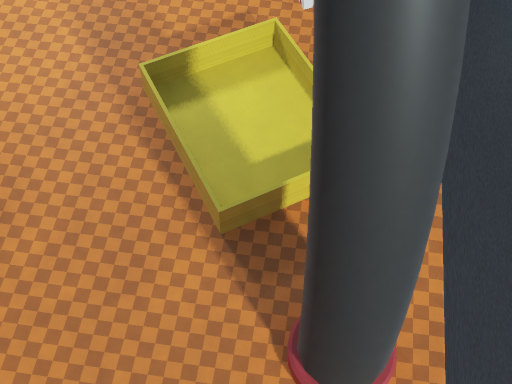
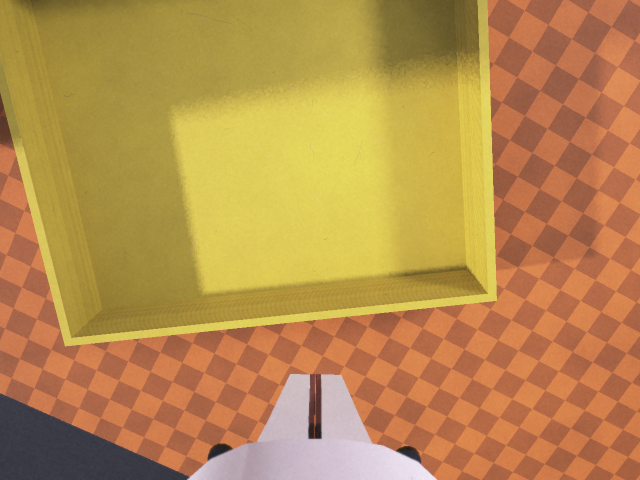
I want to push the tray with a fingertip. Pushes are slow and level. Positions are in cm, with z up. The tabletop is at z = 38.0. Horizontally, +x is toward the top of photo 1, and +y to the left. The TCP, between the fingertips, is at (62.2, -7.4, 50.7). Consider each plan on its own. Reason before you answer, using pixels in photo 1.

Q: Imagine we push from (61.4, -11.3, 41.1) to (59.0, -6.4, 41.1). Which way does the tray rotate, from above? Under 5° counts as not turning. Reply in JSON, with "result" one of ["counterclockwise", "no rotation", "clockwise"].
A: Center of mass: (250, 122)
Path: (336, 80) to (290, 97)
Looking along the push, its line passes 0.4 cm left of the center of mass.
That leaves almost no lever to turn it.
Answer: {"result": "no rotation"}

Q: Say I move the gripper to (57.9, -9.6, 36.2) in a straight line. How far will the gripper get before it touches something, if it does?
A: Path of the gripper's tip: (304, 3) to (318, 135)
Height above the table: 12.7 cm to -1.8 cm
After 13.2 cm, a finger hits the tray at (319, 117).
Answer: About 13.2 cm

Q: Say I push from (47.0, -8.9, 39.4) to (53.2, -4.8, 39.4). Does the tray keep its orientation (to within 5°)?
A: Center of mass: (250, 122)
Path: (319, 203) to (275, 152)
Looking along the push, its line passes 0.3 cm left of the center of mass.
That leaves almost no lever to turn it.
Answer: Yes.

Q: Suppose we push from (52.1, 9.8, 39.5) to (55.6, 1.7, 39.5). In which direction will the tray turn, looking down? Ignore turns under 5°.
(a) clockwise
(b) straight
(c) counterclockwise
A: Center of mass: (250, 122)
Path: (130, 160) to (212, 133)
The line of the push goes through the center of mass.
That leaves almost no lever to turn it.
Answer: b

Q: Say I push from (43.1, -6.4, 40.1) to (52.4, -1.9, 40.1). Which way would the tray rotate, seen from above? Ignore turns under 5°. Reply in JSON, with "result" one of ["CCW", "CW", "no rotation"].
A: Center of mass: (250, 122)
Path: (295, 235) to (246, 154)
Looking along the push, its line passes 2.6 cm left of the center of mass.
Pushing on the left turns it clockwise.
Answer: {"result": "CW"}
